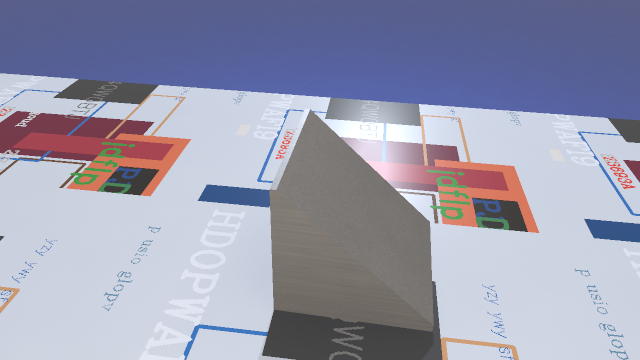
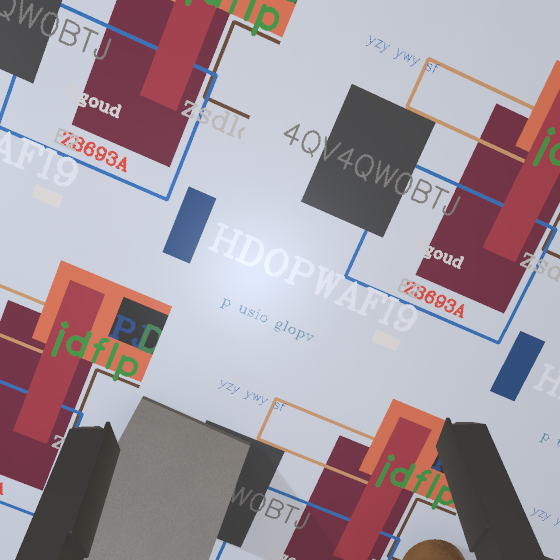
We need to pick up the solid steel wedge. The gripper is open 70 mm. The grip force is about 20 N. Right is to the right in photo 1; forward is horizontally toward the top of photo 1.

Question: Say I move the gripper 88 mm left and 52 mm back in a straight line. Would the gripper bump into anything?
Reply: No.
